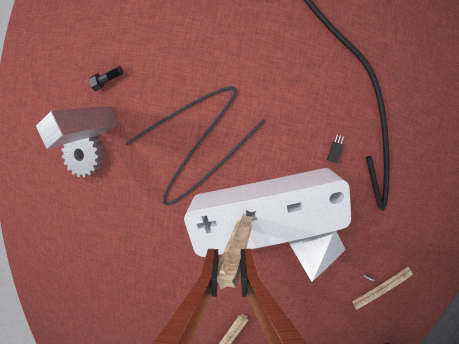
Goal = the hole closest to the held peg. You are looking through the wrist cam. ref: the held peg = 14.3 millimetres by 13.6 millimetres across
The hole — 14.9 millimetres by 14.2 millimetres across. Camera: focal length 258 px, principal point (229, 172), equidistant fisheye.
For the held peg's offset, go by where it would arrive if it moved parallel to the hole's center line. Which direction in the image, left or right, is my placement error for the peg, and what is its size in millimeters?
Left, 4.3 mm
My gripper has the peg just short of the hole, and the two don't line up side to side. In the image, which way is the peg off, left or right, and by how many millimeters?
Left, 4.3 mm
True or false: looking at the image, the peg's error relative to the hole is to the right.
False
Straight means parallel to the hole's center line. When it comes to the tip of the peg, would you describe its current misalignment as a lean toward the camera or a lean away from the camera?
Away
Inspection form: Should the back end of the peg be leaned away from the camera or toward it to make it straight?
The back end should be leaned 5° away from the camera.
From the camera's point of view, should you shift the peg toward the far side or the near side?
The near side
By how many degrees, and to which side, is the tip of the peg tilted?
8° to the right
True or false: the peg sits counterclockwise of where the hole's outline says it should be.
False.
